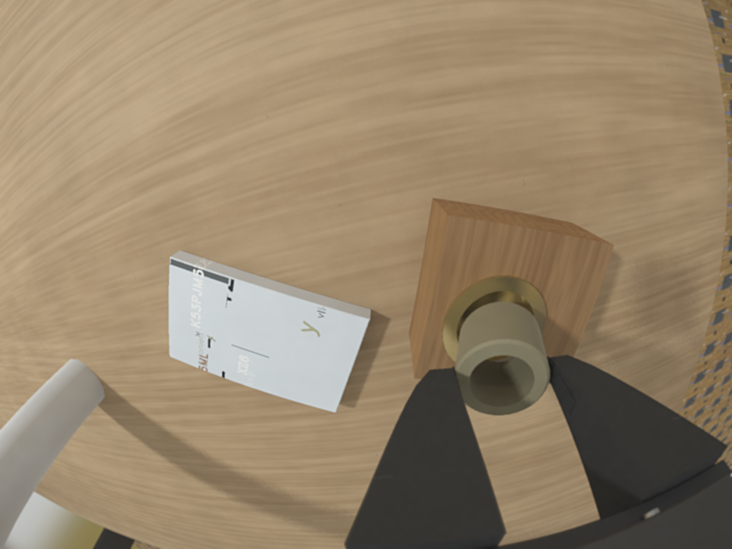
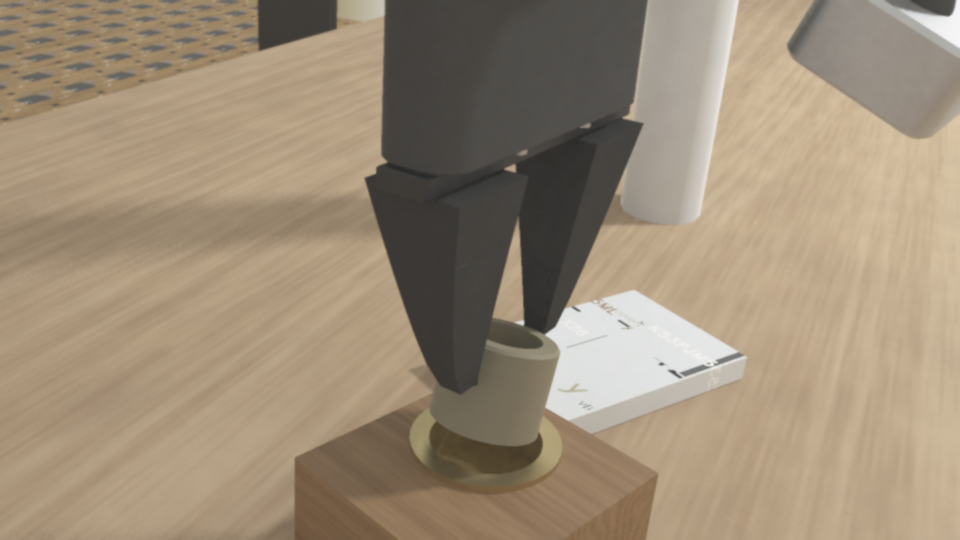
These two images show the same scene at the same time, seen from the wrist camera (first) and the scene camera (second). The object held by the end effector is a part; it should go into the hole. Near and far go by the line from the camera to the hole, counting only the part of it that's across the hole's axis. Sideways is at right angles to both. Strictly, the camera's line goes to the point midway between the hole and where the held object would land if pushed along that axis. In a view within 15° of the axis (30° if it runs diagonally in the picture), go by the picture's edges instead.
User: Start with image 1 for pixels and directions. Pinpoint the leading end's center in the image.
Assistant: (499, 339)
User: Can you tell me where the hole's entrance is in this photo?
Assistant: (496, 328)
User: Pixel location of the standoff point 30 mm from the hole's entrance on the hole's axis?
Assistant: (519, 371)
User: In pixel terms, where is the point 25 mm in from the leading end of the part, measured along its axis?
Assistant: (501, 376)
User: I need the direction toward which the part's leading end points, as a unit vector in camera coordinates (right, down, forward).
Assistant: [0.32, -0.35, 0.88]
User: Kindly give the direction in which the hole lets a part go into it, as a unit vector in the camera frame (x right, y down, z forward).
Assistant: [0.05, -0.37, 0.93]
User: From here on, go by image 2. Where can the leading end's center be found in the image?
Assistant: (483, 420)
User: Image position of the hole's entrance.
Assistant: (486, 438)
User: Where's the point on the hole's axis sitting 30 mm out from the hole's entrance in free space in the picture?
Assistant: (494, 355)
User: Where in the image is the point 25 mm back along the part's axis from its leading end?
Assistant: (503, 345)
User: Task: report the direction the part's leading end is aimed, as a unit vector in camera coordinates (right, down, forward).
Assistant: [-0.24, 0.95, 0.21]
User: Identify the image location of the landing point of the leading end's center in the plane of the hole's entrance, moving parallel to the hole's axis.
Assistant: (482, 436)
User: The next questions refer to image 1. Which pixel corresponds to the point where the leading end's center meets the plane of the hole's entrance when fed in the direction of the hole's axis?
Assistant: (495, 331)
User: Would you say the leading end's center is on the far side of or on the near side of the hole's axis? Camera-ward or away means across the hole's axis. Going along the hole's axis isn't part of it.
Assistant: far side
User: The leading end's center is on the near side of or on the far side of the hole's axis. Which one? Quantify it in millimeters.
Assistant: far side, 1 mm
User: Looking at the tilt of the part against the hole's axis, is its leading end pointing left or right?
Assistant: right
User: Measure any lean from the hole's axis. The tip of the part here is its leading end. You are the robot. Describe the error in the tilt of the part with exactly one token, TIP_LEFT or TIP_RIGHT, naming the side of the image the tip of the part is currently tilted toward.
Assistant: TIP_RIGHT
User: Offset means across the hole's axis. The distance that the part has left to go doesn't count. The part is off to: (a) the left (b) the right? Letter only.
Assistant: a
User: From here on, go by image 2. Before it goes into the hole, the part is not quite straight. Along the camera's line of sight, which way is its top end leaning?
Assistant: Away from the camera
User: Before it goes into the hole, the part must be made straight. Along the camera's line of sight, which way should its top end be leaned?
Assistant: Toward the camera
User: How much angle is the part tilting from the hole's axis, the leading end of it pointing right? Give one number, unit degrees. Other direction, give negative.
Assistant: -9
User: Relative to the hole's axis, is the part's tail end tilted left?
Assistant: no
